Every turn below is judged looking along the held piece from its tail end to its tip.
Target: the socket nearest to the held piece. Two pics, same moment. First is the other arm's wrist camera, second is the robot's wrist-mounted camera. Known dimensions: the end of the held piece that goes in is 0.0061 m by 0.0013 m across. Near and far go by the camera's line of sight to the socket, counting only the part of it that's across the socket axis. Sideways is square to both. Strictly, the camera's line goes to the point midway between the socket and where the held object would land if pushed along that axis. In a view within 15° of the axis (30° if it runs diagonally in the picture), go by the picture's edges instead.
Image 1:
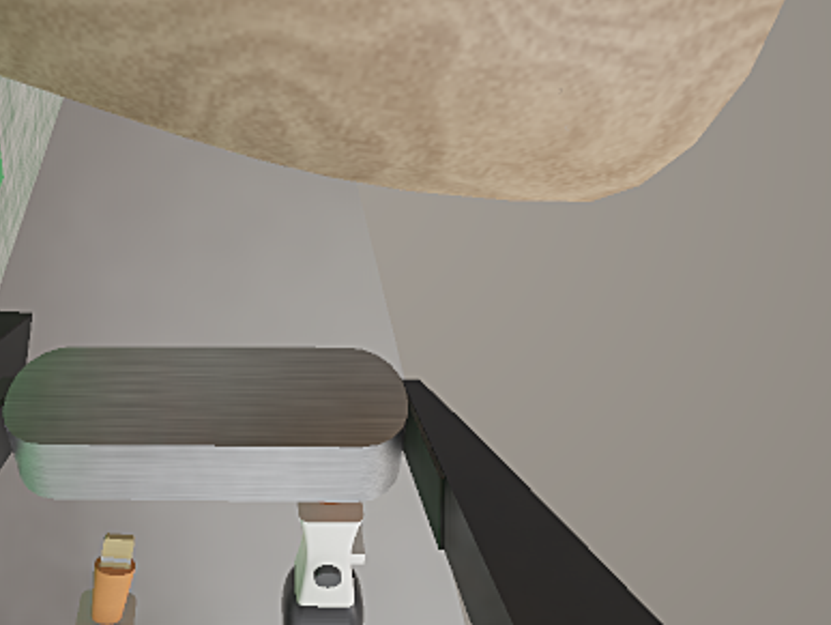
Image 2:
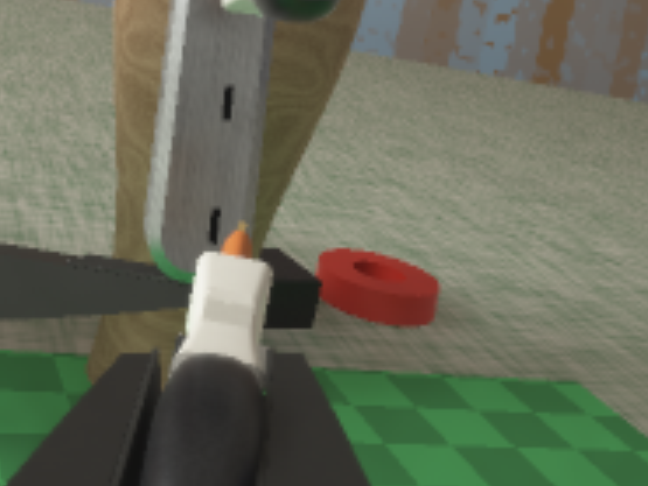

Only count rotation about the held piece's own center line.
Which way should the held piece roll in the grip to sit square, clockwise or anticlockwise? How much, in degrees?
11.4° anticlockwise
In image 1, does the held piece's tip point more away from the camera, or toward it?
Toward
